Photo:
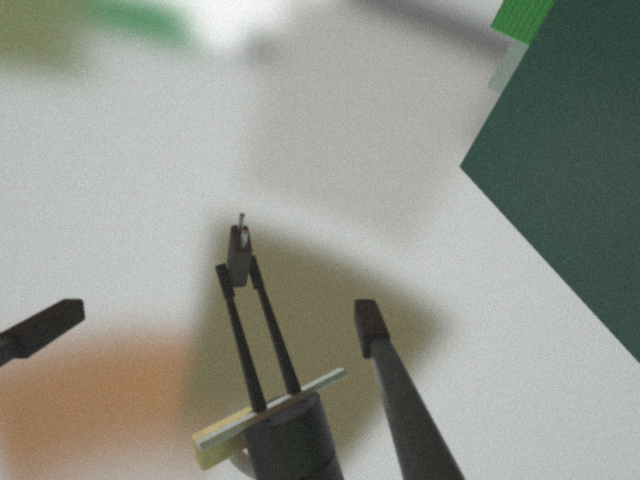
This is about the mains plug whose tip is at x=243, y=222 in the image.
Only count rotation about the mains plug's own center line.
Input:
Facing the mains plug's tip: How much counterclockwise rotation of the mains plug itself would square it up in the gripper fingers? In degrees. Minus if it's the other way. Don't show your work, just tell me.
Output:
18
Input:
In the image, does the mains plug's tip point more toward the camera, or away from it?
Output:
toward
